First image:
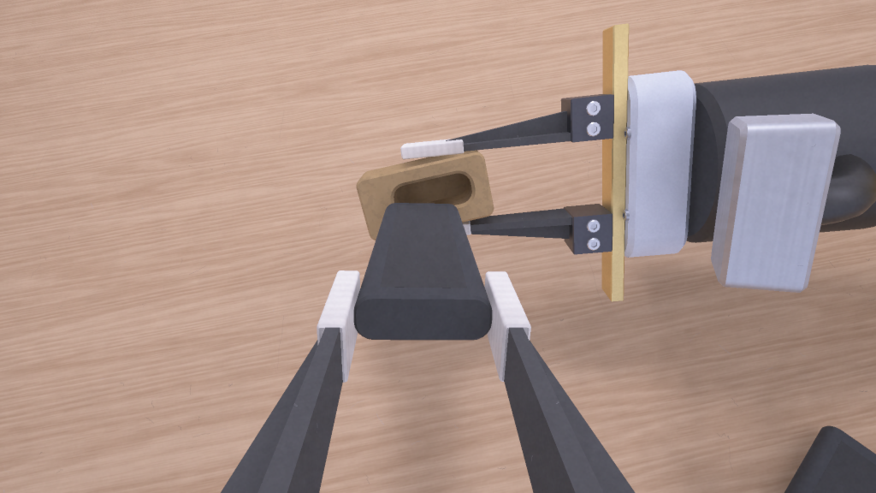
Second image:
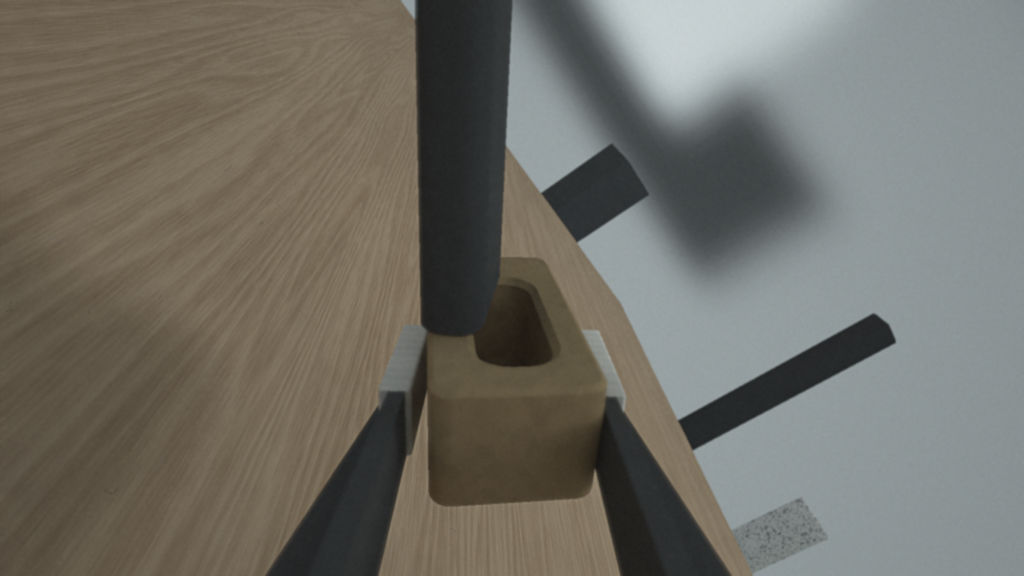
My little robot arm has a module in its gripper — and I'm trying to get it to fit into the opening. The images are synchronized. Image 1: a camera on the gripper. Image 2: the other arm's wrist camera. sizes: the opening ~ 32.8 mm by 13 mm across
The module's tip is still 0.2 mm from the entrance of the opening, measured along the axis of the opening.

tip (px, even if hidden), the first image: (421,215)
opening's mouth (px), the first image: (433,195)
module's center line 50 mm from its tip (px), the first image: (422,252)
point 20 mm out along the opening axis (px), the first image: (434,205)
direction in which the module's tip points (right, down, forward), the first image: [-0.04, -0.30, 0.95]
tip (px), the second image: (464,299)
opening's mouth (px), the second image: (506,314)
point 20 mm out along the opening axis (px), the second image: (512,210)
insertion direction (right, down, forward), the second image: [-0.05, 0.91, 0.41]
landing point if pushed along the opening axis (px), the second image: (464,300)
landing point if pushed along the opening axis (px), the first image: (421,215)

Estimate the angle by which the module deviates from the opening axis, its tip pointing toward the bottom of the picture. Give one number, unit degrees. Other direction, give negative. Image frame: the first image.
0

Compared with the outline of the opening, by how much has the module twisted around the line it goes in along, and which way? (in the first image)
Clockwise, 14°.

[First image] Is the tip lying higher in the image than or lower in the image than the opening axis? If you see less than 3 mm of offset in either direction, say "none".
lower

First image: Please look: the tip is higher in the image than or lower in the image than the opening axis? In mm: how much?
lower, 8.7 mm
